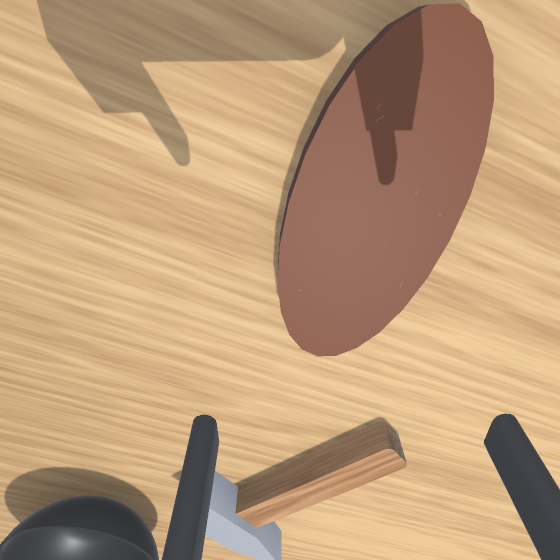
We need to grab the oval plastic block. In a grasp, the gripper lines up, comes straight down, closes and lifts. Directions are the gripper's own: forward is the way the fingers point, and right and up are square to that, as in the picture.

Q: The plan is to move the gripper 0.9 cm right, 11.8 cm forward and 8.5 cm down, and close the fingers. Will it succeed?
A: No

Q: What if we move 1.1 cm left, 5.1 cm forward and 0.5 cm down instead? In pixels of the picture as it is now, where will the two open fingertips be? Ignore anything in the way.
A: (210, 332) and (402, 331)

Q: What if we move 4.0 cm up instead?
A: (203, 321) and (532, 320)
